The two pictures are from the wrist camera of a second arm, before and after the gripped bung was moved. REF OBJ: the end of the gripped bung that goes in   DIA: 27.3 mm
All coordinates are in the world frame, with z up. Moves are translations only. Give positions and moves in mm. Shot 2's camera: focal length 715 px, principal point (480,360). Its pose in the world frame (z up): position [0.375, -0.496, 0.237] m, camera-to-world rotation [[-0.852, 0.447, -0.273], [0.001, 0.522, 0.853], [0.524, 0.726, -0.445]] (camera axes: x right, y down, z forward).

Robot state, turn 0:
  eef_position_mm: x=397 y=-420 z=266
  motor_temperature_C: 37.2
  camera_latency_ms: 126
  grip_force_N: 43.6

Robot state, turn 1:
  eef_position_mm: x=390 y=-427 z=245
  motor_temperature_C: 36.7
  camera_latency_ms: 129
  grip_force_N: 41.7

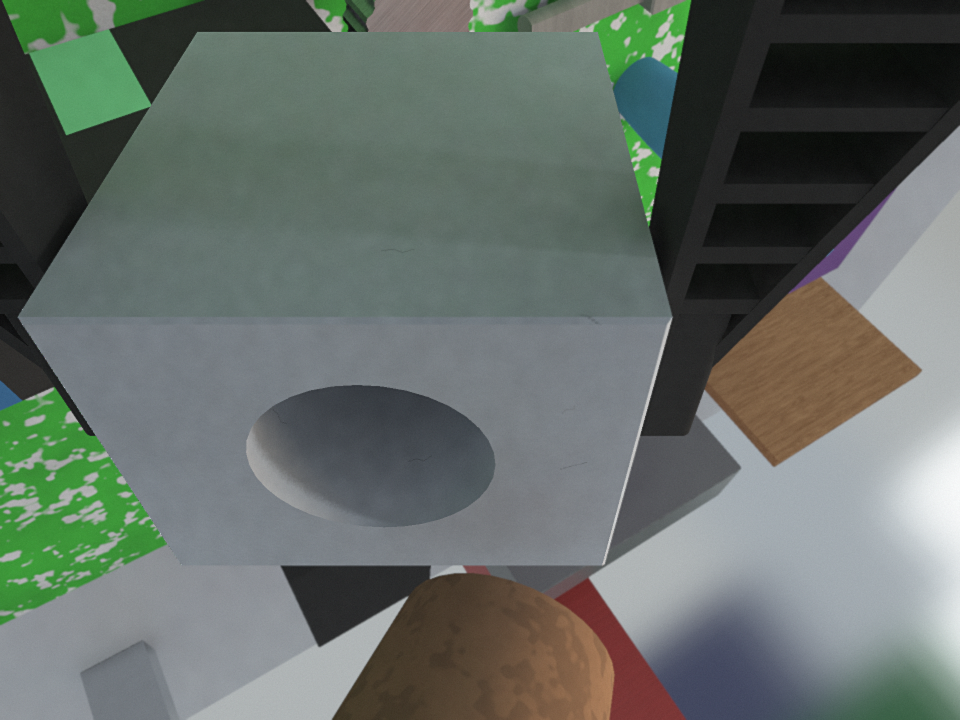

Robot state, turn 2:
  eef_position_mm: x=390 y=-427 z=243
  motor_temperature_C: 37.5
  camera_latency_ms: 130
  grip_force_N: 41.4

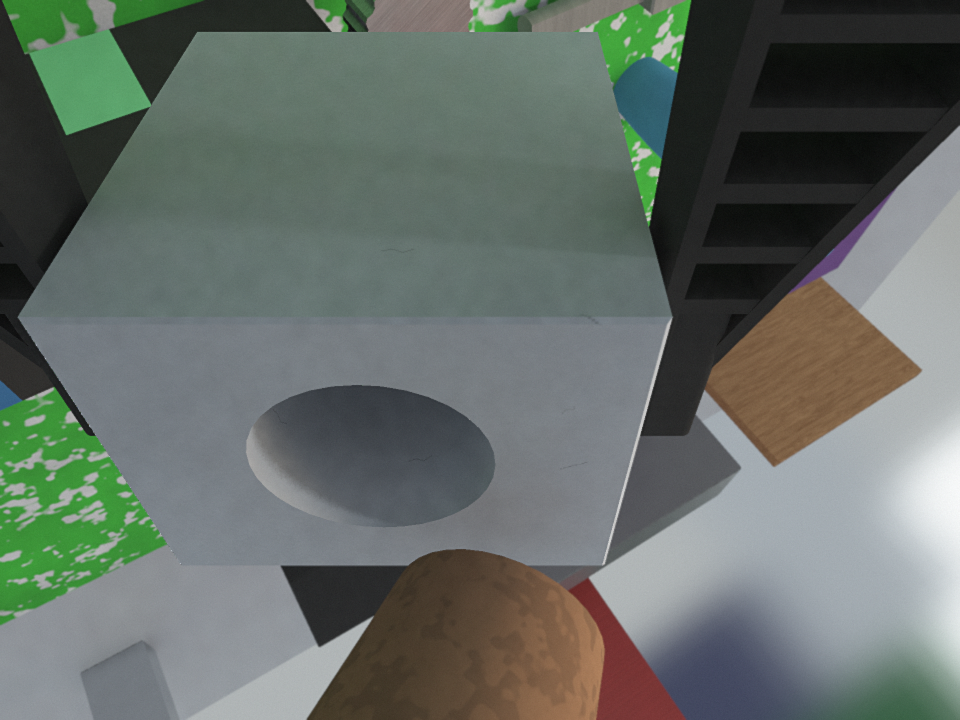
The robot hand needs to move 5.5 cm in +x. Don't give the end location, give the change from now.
x=55 y=0 z=0

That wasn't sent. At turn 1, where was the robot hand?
x=390 y=-427 z=245

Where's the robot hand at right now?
x=390 y=-427 z=243
